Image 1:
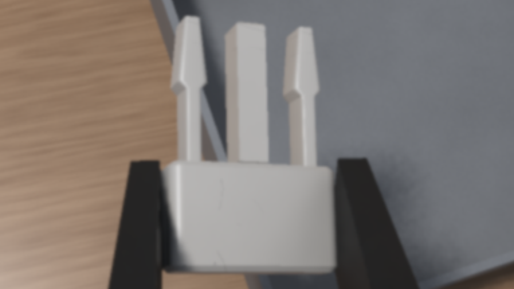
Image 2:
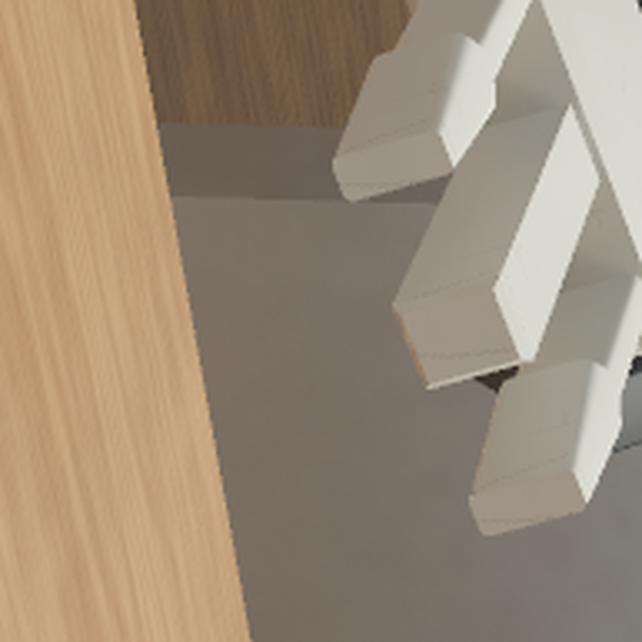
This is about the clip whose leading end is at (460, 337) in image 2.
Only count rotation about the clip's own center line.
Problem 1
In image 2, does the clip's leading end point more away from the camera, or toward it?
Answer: toward
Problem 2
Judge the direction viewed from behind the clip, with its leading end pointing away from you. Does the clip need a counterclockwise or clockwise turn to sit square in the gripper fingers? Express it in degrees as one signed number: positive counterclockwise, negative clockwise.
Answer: +17
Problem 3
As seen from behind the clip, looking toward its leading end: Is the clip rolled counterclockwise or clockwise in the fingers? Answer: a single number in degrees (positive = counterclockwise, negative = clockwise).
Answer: -17
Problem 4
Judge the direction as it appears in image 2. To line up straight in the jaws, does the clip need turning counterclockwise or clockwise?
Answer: clockwise
